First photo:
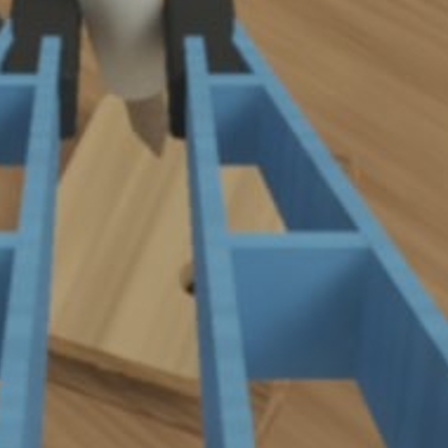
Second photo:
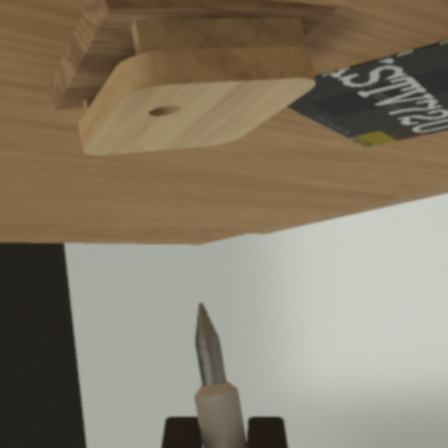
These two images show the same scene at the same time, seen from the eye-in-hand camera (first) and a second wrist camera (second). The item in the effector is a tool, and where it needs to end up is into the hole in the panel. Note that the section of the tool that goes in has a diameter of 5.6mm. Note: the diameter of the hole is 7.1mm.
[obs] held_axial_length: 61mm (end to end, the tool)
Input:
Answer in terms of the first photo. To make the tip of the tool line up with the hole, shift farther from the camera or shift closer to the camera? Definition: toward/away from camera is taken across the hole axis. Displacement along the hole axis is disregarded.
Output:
Farther

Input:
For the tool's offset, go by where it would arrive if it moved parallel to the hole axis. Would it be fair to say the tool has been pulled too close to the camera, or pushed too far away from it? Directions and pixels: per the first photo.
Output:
pulled

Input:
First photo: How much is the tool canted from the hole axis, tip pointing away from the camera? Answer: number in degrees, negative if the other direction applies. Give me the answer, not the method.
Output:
0.0

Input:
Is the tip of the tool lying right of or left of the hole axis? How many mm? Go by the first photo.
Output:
Left, 1.5 mm

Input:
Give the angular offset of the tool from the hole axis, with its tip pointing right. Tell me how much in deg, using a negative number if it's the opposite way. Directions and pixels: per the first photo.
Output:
0.0
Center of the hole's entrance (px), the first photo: [199, 277]
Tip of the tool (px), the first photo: [159, 156]
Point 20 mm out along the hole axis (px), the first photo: [183, 213]
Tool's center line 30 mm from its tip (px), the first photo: [124, 21]
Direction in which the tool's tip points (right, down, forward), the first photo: [0.17, 0.67, 0.72]
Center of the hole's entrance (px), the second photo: [164, 111]
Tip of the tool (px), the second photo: [200, 302]
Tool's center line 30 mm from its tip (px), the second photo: [223, 435]
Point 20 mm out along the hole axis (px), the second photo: [180, 205]
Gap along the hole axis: 41.6 mm
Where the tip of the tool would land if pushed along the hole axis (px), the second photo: [167, 105]
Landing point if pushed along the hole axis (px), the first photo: [195, 298]
